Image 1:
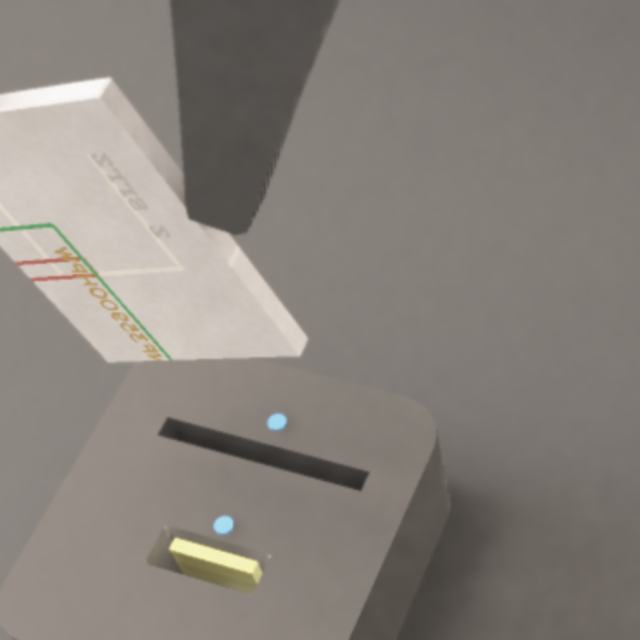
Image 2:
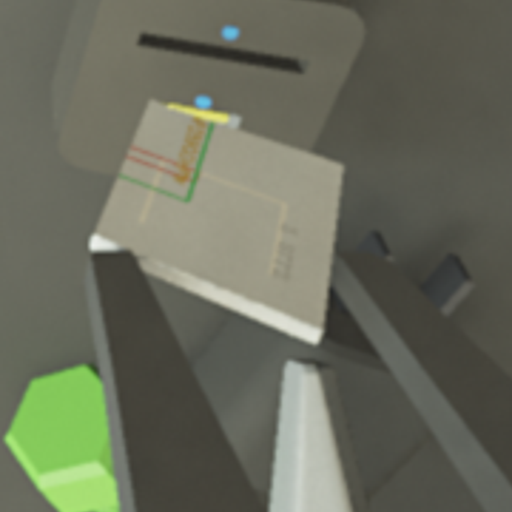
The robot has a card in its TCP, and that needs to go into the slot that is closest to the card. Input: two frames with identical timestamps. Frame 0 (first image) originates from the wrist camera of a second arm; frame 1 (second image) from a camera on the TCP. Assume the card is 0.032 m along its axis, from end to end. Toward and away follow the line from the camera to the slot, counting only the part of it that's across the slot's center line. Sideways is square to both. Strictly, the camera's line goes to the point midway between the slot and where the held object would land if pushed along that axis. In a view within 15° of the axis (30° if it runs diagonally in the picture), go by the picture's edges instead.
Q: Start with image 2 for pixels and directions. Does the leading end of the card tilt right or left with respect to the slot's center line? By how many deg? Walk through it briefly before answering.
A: Leading end at (240,136)
30 mm back along its center line: (202,276)
If it were straight, that would be at (305,310)
The difference has a component of 86.6 px left
At about 9.62 px/mm, that's 86.6 / 9.62 = 9.0 mm
Its back end leans asin(9.0 / 30) = 17° that way, so its leading end points right
=> 17° right
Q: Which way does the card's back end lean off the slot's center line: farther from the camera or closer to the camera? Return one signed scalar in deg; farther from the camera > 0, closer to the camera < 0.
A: -11
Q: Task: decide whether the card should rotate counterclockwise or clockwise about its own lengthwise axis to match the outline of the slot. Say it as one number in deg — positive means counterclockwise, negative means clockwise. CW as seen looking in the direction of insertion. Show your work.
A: Across its leading end, its midline runs from (149,104) to (340,170)
Matched to the slot, that would run from (150,101) to (339,173)
So it's rolled about 3° counterclockwise
=> -3
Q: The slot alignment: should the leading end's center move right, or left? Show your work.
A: Leading end at (240,136), slot at (221,53)
Gap along the axis ≈ 19.1 mm
Pushed straight in, it lands at (210,56)
Its miss has a component of 11.6 px left
Scale that way ≈ 7.1 px/mm
Offset = 11.6 / 7.1 = 1.6 mm
=> Right
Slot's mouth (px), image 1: (262,453)
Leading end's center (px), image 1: (205,352)
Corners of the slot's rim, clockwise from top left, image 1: (167,416), (370,471), (361,491), (156,435)
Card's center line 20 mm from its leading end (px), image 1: (82,206)
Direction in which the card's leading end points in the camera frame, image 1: [0.37, 0.58, 0.73]
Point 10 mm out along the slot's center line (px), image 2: (237,92)
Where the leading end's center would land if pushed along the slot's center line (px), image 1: (247,456)
